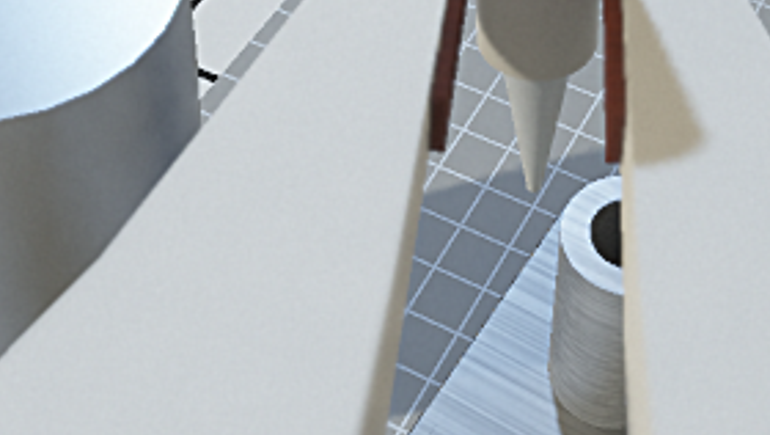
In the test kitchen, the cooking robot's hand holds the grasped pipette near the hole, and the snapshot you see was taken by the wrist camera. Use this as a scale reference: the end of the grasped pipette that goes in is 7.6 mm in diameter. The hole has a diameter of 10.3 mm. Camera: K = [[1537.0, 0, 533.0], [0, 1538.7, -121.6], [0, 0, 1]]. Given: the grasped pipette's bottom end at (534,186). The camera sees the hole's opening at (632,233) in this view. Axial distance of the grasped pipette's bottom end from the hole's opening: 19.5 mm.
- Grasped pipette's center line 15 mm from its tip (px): (536,92)
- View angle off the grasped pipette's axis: 38°
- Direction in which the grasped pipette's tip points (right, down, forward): [-0.01, 0.76, 0.65]
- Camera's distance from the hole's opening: 18.8 cm
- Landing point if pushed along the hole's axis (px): (526,290)
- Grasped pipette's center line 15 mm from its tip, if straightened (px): (540,94)
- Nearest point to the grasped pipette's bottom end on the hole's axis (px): (647,129)
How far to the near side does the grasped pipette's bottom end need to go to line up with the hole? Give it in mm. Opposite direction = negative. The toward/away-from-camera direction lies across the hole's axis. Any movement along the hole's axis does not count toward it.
-10
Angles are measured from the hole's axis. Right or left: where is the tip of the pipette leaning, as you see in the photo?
right
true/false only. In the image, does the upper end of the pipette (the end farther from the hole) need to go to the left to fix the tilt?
false
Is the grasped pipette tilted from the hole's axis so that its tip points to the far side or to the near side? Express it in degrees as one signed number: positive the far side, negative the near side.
-1
